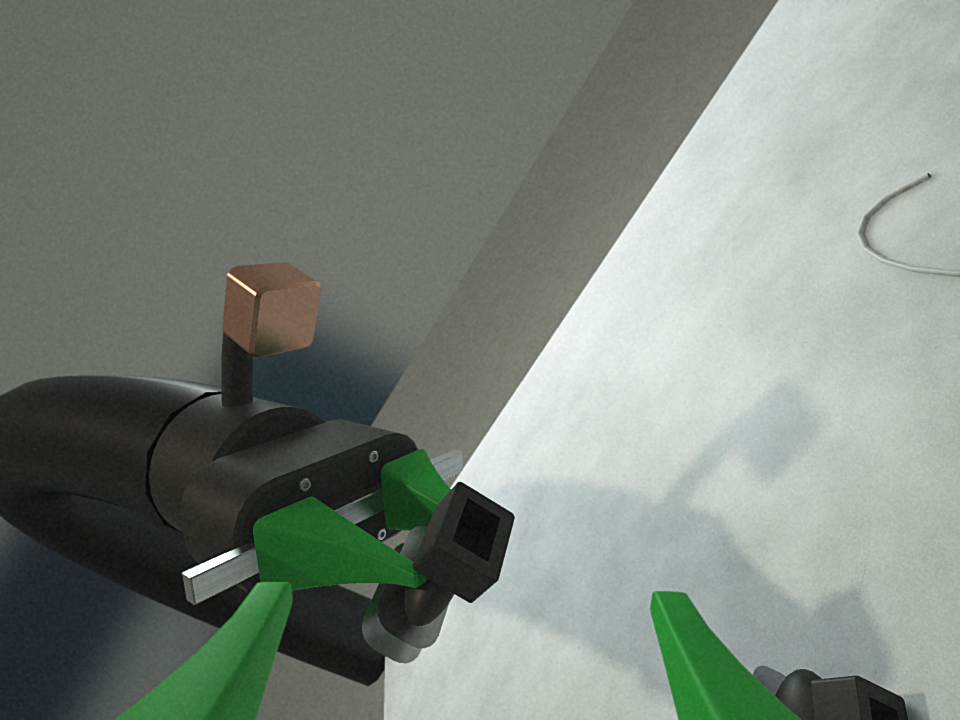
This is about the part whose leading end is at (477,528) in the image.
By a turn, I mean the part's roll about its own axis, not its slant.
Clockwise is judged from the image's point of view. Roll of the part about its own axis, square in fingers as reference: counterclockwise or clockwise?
Counterclockwise
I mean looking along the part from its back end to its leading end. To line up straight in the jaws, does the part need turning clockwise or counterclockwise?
Counterclockwise
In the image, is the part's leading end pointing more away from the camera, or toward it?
Toward
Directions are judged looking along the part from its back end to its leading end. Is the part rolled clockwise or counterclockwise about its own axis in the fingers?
Clockwise
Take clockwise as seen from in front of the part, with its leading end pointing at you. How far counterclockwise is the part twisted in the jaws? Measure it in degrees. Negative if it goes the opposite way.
31
